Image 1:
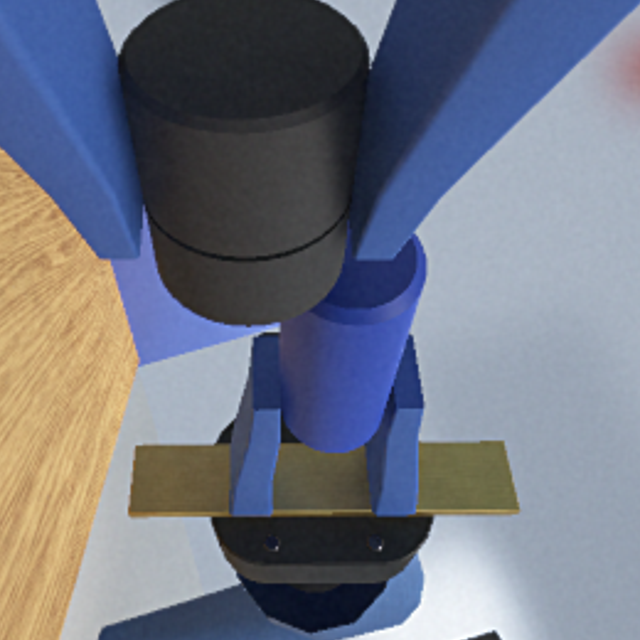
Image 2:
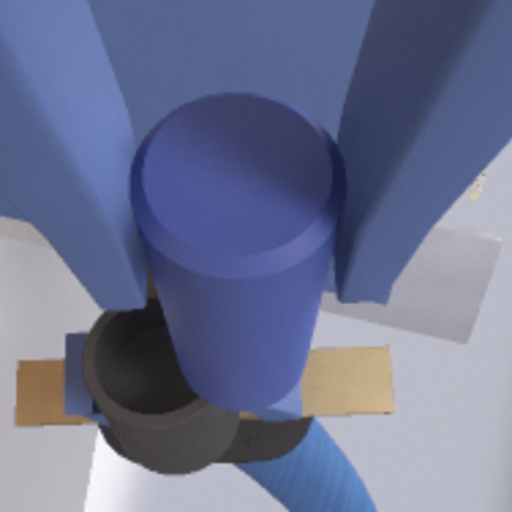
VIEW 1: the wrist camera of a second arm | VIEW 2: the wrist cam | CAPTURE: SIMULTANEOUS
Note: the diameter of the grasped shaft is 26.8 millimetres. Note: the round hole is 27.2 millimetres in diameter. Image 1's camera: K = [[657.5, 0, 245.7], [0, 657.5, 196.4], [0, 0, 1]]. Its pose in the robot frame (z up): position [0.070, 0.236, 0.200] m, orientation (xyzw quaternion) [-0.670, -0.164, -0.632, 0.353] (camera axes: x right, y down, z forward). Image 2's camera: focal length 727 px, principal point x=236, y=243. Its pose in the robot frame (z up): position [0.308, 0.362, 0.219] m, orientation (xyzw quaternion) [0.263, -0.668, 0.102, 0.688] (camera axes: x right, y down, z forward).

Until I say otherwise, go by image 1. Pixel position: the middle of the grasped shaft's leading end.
x=352, y=253
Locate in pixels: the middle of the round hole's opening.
x=249, y=247
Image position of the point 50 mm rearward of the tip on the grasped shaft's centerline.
x=335, y=369
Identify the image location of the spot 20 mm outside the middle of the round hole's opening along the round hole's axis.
x=251, y=312
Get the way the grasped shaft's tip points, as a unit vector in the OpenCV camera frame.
[-0.04, -0.62, -0.78]
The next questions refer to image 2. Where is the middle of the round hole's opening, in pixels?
x=157, y=353
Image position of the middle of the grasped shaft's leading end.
x=242, y=350
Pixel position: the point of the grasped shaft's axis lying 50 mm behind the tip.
x=239, y=246
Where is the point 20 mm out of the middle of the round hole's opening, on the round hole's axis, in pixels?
x=143, y=312
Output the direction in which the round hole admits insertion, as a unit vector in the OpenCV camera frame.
[0.04, 0.52, 0.85]
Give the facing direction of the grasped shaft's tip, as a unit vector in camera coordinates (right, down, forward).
[0.02, 0.44, 0.90]
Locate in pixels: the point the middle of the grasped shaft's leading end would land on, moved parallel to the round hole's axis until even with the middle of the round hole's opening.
x=243, y=356
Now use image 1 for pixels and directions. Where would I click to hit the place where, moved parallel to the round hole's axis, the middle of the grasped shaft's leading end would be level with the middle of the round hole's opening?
x=354, y=239
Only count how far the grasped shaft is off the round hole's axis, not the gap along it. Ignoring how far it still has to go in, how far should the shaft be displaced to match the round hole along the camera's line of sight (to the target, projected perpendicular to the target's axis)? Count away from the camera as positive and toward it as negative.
-3.4 mm
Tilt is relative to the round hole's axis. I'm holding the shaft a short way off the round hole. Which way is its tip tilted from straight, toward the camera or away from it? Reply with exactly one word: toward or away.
toward
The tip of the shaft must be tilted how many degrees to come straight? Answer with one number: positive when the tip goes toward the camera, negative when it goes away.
-5°
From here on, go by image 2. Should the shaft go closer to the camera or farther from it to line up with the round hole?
Farther
